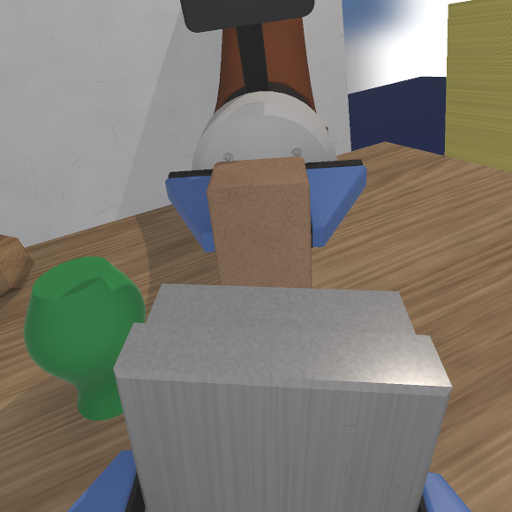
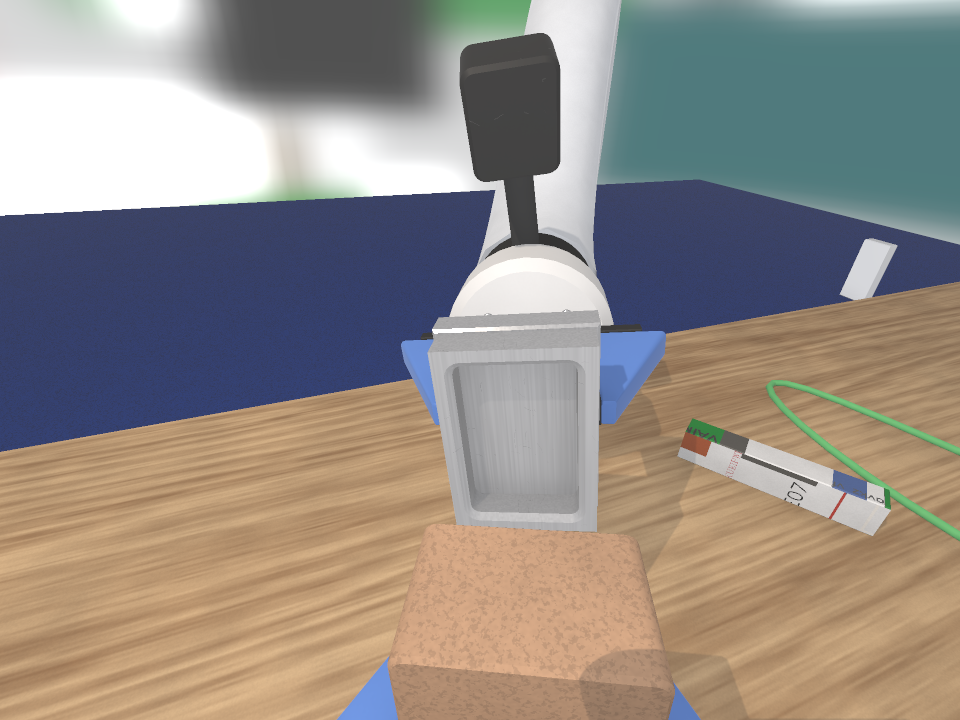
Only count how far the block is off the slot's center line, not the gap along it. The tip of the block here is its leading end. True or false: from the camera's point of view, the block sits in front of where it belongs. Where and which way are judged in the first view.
True
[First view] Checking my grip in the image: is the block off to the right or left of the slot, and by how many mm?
Left, 5.4 mm
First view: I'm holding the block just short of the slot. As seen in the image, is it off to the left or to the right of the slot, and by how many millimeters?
To the left, 5.4 mm
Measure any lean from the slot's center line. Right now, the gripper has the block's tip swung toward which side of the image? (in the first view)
Right
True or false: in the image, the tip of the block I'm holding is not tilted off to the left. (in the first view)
True
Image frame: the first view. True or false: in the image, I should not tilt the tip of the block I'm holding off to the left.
False
